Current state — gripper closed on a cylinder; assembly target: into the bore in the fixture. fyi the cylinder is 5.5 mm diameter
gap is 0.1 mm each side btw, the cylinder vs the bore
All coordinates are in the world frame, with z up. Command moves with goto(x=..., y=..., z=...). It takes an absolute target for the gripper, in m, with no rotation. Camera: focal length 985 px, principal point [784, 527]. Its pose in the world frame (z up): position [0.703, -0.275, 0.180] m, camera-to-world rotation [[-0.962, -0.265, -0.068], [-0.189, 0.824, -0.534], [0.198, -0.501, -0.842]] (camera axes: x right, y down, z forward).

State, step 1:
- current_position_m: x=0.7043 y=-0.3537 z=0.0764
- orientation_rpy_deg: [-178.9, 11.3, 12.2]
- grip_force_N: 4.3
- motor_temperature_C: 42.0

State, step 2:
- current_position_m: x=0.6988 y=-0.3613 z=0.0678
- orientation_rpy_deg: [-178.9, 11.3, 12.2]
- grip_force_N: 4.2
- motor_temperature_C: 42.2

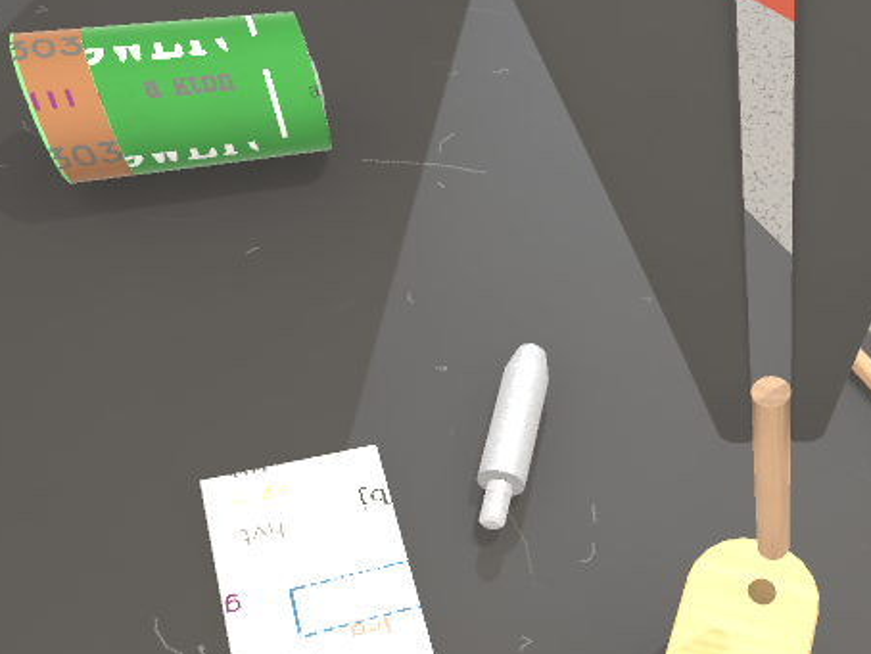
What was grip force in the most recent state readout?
4.2 N

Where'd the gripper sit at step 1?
x=0.7043 y=-0.3537 z=0.0764

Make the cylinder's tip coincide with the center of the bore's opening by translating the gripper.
goto(x=0.6974, y=-0.3639, z=0.0463)

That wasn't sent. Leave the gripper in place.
goto(x=0.6988, y=-0.3613, z=0.0678)
